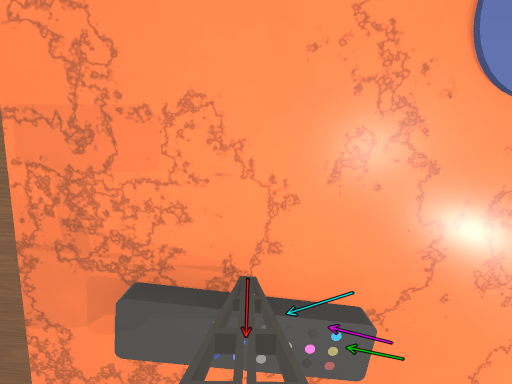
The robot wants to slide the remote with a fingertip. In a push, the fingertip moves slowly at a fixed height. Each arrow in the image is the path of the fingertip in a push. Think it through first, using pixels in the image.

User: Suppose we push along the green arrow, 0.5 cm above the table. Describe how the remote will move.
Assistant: Center of mass: (246, 331)
Path: (402, 359) to (347, 347)
The line of the push goes through the center of mass.
That leaves almost no lever to turn it.
Answer: It slides along with almost no turn.
